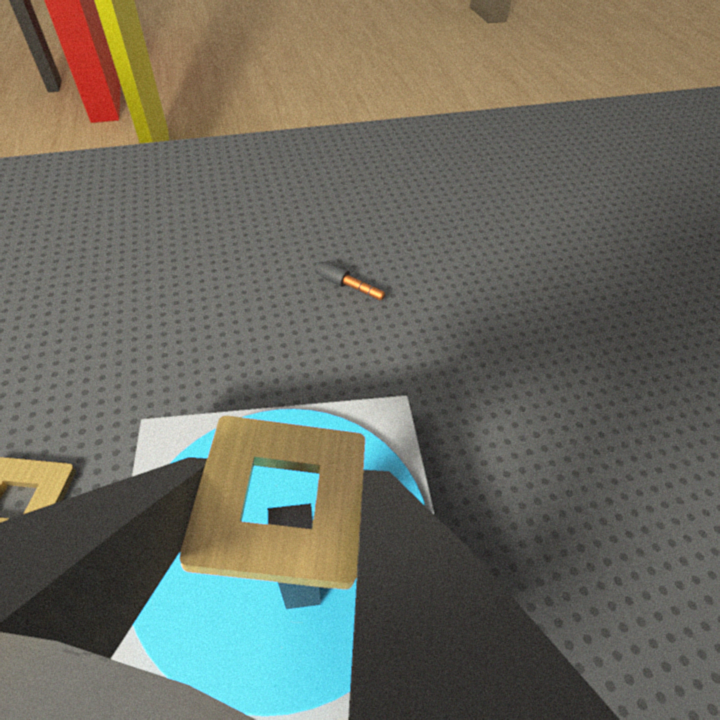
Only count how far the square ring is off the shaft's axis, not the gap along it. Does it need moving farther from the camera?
No.
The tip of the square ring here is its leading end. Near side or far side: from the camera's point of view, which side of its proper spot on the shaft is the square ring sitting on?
Far side
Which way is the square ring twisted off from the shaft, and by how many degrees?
Clockwise, 11°
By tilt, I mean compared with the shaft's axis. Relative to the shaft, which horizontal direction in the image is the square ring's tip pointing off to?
Left
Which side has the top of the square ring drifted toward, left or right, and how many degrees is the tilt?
Right, 6°
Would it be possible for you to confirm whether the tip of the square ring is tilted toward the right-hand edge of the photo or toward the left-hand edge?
It is tilted toward the left-hand edge.
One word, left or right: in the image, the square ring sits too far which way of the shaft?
left
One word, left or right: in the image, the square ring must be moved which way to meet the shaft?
right
